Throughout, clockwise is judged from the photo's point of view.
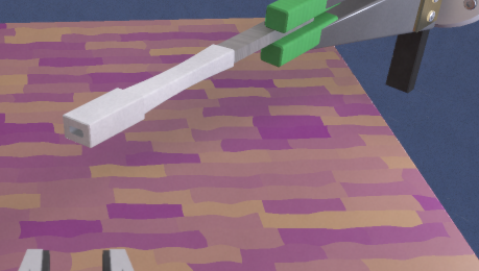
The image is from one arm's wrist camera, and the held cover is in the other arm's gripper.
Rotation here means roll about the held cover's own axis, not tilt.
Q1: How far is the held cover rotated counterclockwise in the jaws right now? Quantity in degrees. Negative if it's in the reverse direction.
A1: 6
